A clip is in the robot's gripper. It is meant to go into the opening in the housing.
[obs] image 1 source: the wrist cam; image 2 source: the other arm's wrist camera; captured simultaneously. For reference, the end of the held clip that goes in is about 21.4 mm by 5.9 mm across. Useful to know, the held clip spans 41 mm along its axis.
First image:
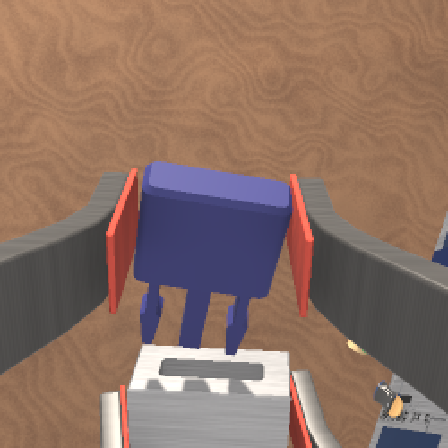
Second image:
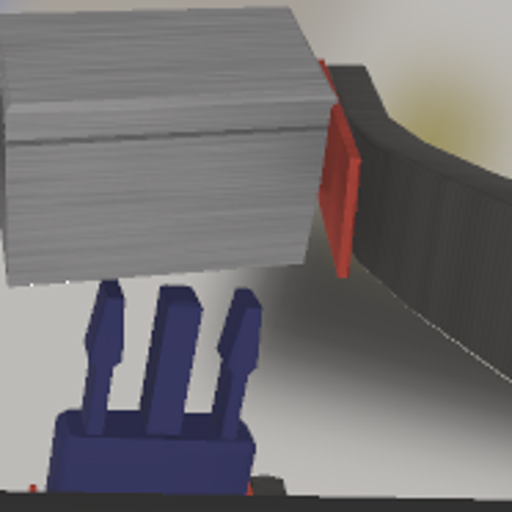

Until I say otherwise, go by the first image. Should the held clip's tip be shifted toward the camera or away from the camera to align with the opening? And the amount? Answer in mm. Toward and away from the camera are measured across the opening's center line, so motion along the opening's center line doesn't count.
away, 2.4 mm
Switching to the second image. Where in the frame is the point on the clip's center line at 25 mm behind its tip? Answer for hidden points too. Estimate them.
[150, 469]
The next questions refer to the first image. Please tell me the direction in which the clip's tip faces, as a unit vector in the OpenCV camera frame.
[-0.18, 0.69, 0.70]
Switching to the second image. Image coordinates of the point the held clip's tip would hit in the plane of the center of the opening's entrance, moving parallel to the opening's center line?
[188, 237]
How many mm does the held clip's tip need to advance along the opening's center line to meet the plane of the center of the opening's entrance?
9.1 mm
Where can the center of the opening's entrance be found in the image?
[145, 225]
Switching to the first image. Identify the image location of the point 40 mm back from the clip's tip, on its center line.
[219, 189]
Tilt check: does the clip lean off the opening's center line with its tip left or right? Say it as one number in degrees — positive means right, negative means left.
-7
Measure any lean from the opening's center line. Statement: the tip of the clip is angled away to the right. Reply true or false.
false
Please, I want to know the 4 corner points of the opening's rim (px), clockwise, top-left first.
[162, 358], [264, 363], [264, 380], [157, 375]
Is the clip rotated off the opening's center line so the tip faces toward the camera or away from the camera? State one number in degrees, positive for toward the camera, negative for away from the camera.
-20
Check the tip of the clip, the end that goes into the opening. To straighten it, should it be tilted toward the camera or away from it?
Toward the camera
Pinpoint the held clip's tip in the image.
[189, 338]
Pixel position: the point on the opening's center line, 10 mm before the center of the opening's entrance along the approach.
[213, 328]
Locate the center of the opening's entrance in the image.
[212, 369]
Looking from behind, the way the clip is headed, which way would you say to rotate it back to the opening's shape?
Clockwise.
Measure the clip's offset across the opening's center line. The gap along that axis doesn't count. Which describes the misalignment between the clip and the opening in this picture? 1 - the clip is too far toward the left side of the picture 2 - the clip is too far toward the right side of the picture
1
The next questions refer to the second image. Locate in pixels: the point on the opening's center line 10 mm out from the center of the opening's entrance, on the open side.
[140, 286]
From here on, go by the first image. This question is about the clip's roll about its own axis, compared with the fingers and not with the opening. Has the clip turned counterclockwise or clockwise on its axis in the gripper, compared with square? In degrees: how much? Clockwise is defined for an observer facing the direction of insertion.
clockwise, 2°
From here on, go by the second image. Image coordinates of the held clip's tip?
[181, 293]
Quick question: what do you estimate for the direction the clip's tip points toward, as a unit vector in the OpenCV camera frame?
[0.17, -0.93, -0.32]
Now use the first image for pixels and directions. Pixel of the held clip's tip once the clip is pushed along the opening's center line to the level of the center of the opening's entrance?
[189, 375]
